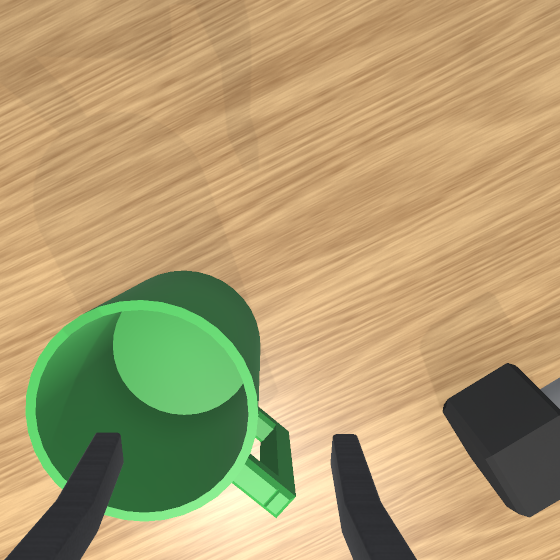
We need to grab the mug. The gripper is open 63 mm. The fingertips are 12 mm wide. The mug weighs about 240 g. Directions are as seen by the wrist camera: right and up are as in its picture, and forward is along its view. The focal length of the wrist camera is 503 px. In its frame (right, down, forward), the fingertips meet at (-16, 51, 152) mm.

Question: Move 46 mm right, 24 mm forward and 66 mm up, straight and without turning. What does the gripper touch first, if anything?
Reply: Nothing

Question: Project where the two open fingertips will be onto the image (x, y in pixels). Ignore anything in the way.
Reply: (275, 236) and (454, 240)

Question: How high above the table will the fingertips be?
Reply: 91 mm

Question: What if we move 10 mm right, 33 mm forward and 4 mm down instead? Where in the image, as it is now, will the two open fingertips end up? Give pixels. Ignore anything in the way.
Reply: (178, 430) and (350, 431)

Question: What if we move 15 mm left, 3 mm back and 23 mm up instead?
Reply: (69, 372) and (283, 374)

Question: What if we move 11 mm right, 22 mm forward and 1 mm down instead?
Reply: (175, 430) and (357, 431)
